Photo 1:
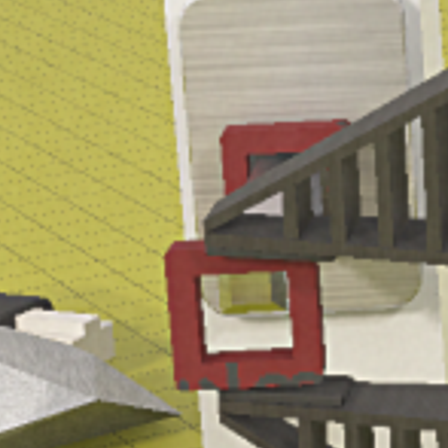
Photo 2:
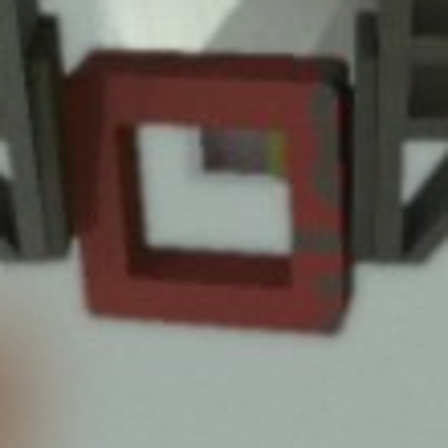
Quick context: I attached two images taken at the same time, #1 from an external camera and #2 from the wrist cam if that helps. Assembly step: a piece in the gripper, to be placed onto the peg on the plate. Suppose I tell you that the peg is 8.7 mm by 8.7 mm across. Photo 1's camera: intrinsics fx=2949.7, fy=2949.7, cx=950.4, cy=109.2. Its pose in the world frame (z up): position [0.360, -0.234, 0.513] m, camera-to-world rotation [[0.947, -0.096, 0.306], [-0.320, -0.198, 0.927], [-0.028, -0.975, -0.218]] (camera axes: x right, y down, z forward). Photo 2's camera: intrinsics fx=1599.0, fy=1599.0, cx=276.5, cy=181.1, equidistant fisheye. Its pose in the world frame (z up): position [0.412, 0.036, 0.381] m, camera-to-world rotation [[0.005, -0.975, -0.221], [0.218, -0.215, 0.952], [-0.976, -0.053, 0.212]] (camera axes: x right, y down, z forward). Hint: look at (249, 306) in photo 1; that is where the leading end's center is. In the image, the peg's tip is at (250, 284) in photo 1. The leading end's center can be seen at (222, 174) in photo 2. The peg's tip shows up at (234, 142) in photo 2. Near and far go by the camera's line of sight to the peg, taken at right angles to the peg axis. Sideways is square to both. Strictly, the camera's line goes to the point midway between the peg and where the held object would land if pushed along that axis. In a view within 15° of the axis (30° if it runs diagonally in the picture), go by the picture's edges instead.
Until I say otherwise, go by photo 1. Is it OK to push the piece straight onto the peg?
Yes. It's lined up and straight, so push it straight on.
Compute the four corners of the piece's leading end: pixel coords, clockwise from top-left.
(169, 240), (316, 232), (327, 371), (181, 379)
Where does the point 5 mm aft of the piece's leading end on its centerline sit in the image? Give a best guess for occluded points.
(244, 317)
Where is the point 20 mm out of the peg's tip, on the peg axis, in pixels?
(232, 328)
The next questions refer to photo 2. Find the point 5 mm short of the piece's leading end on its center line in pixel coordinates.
(204, 206)
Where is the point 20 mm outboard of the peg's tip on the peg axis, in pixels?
(157, 266)
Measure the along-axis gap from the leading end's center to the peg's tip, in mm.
7.0
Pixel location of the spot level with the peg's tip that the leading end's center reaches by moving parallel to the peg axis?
(246, 136)
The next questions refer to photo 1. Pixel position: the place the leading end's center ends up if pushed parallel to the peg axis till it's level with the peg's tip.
(255, 291)
